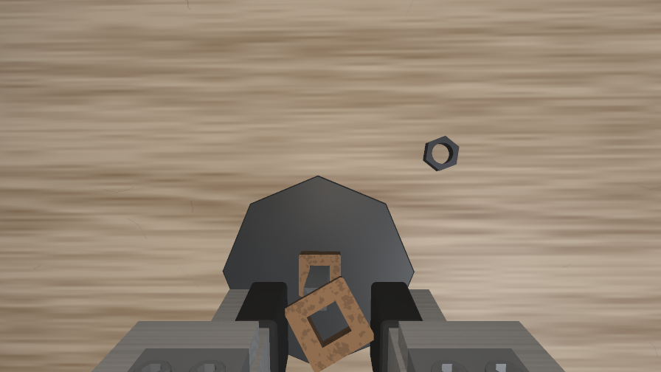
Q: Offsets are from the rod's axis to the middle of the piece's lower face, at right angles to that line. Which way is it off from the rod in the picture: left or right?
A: Right

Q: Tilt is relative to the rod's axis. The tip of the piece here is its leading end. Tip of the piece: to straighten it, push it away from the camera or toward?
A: Toward

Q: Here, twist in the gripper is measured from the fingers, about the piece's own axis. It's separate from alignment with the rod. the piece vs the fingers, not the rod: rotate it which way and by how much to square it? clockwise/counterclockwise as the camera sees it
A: clockwise, 29°

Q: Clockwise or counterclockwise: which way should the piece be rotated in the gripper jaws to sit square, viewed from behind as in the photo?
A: Clockwise

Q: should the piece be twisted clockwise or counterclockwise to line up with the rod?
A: clockwise

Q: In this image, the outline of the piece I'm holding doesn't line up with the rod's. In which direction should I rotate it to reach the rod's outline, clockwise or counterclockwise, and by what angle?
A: Clockwise, 29°.

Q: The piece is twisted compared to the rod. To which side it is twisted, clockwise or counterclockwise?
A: Counterclockwise

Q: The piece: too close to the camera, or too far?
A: Too close

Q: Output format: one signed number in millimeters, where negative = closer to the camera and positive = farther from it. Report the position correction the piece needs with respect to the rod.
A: 2.1
